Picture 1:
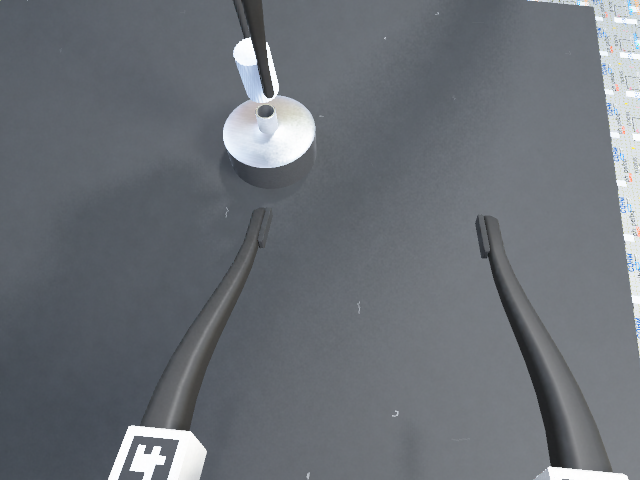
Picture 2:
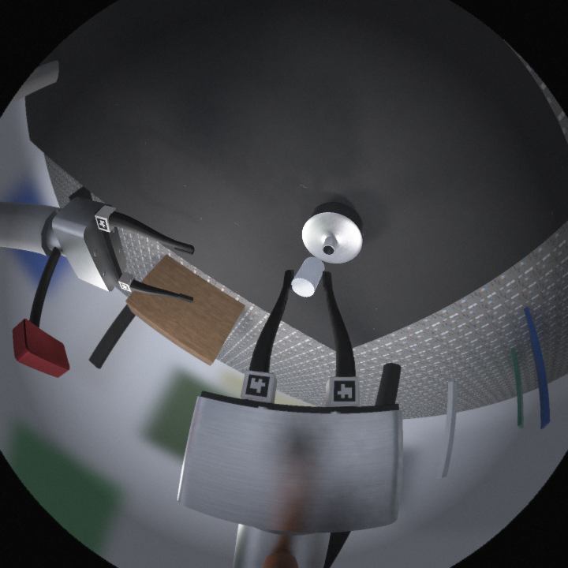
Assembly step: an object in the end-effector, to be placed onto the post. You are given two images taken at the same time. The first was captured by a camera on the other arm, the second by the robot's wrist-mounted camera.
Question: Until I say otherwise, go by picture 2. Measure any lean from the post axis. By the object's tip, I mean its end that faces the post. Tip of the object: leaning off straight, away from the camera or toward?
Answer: Away

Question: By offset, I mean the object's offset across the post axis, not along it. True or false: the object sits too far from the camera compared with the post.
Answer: True

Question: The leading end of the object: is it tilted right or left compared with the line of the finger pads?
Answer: right
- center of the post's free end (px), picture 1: (265, 111)
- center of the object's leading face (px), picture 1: (262, 89)
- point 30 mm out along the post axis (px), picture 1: (258, 73)
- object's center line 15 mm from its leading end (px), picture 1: (257, 70)
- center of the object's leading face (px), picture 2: (314, 265)
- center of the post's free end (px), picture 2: (328, 250)
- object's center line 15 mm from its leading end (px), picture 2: (308, 276)
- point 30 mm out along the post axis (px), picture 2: (321, 271)
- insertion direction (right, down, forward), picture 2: [0.34, -0.71, 0.62]
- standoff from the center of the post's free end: 25.3 mm
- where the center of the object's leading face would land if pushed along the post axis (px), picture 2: (320, 248)
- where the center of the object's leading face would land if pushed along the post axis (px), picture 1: (268, 120)

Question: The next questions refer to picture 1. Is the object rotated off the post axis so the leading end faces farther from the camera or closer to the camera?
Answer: farther

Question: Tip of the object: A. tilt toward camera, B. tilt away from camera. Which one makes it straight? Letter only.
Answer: A
